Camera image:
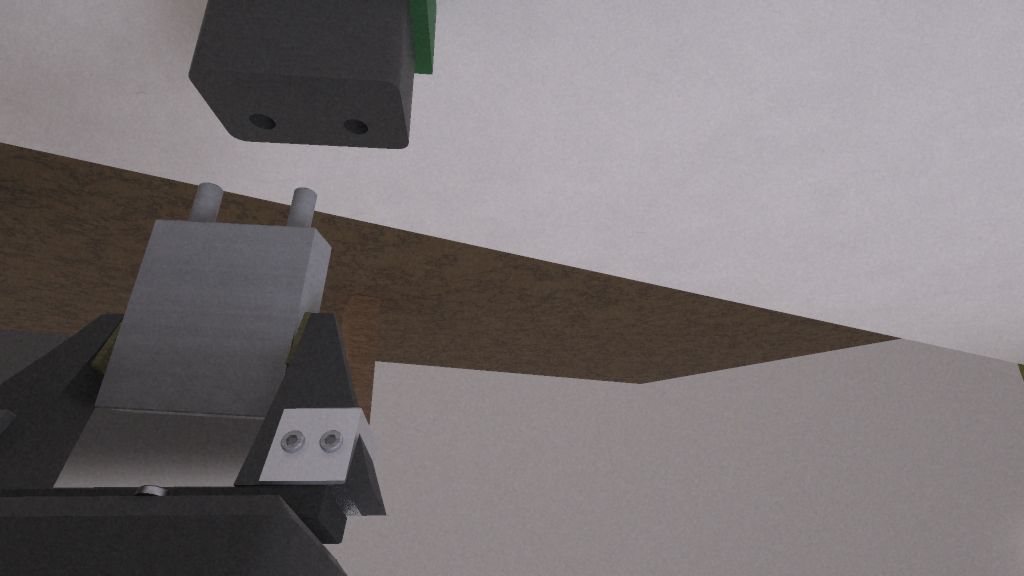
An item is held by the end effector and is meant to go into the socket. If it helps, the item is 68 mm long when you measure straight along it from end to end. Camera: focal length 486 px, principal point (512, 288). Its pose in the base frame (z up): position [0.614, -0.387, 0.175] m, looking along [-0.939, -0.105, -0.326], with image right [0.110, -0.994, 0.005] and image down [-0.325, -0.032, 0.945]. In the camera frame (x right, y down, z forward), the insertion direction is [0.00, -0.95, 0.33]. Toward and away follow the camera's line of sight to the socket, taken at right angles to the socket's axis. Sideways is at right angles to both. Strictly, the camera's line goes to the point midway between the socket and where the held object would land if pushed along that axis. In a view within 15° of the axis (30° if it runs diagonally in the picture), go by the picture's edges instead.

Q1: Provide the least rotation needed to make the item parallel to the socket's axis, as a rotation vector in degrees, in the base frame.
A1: [3, 0, 0]
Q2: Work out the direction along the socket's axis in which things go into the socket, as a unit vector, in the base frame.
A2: [0.00, 0.00, -1.00]
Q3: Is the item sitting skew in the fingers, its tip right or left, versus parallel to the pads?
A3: right
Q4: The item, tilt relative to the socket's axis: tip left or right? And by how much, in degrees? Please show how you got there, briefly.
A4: Tip at (259, 189)
50 mm back along its center line: (217, 348)
If it were straight, that would be at (229, 349)
The difference has a component of 11.4 px left
At about 4.19 px/mm, that's 11.4 / 4.19 = 2.7 mm
Its tail end leans asin(2.7 / 50) = 3° that way, so its tip points right
=> 3° right
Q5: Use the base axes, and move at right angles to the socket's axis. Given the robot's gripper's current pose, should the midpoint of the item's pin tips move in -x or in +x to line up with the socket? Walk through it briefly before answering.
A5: Move right ≈ 11.0 mm, along [-0.38, -0.93, 0.00]
Move away from the camera ≈ -5.5 mm, along [-0.93, 0.38, 0.00]
x: 11.0 × -0.38 + -5.5 × -0.93 = 0.9 mm
=> +x
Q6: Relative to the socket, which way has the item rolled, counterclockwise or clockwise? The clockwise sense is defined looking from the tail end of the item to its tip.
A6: counterclockwise
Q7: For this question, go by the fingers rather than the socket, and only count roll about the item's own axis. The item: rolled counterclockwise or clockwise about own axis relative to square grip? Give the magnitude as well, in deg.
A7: 0°
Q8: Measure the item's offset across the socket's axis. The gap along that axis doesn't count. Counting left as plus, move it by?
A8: -11.0 mm
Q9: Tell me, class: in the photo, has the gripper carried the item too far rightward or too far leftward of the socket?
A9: It has carried it too far leftward.
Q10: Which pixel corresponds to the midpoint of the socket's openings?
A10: (309, 124)
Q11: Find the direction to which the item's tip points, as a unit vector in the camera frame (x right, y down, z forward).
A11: [0.05, -0.94, 0.33]
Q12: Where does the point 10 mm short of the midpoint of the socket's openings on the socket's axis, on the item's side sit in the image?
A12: (305, 150)
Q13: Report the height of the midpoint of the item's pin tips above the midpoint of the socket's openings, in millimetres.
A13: 24.3
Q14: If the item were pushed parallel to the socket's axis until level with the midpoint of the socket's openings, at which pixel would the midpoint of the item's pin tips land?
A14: (271, 123)
